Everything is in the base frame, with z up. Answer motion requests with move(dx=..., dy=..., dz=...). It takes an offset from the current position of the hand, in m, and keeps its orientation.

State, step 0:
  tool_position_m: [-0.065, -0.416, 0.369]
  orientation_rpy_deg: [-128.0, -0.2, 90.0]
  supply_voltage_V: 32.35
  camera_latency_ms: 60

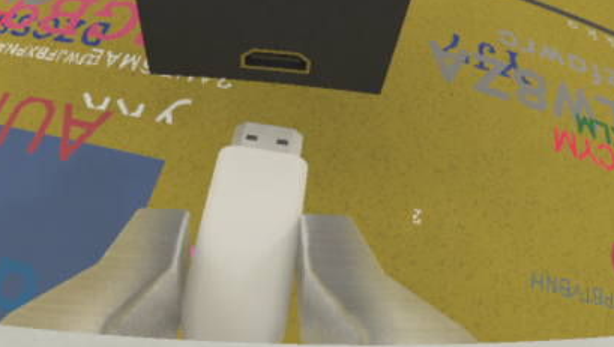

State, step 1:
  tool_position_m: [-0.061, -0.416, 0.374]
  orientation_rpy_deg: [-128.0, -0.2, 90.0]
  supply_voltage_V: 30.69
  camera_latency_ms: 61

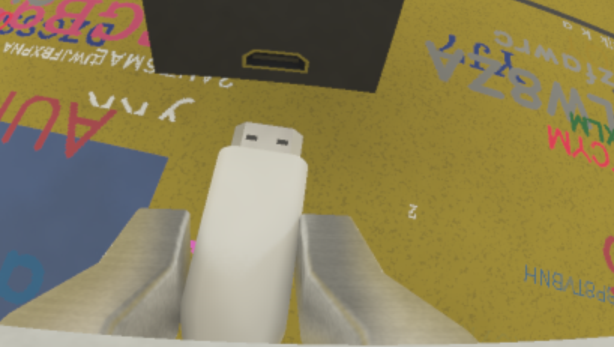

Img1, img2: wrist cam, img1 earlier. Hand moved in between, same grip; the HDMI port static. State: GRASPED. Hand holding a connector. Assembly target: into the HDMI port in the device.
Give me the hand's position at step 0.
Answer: [-0.065, -0.416, 0.369]
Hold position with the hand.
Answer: move(dx=0.000, dy=0.000, dz=0.000)
